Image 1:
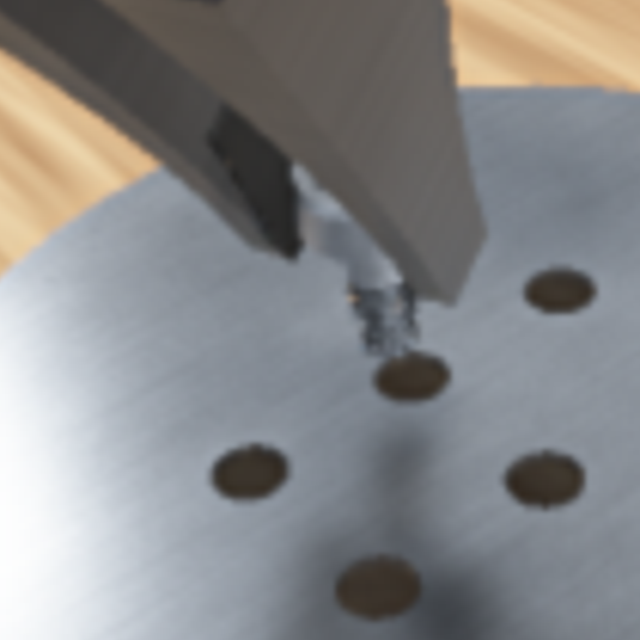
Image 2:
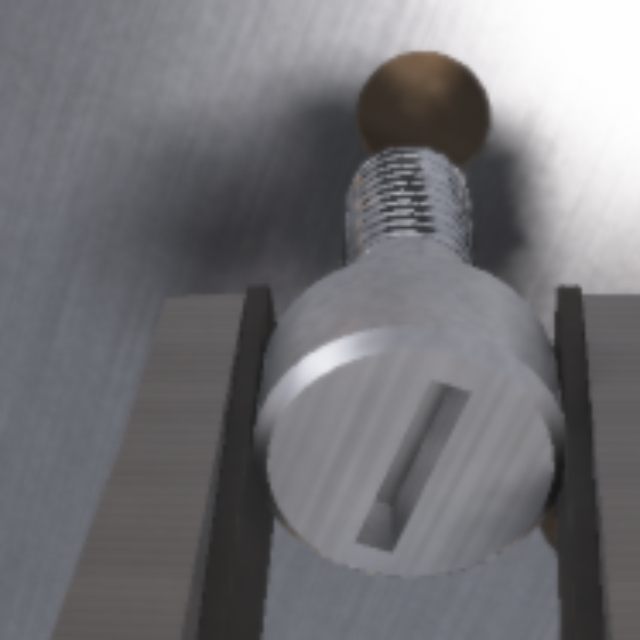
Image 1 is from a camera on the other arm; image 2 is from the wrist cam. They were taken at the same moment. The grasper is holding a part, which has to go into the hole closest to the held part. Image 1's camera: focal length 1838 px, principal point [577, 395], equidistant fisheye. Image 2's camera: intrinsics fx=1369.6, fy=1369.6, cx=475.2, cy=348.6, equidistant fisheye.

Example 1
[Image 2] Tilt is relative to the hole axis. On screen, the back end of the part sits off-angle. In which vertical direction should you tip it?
Up
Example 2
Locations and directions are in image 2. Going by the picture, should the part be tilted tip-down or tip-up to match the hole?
tip-down
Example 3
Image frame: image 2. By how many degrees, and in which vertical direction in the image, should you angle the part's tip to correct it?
10° down
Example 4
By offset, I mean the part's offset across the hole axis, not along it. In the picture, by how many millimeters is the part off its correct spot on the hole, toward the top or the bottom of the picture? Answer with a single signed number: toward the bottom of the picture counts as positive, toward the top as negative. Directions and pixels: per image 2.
+3.3 mm
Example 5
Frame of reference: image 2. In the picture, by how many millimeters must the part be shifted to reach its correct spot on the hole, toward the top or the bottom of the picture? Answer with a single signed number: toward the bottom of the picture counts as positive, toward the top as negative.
-3.3 mm
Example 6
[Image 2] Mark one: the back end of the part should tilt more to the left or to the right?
left
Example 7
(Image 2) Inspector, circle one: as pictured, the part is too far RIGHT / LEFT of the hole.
Left
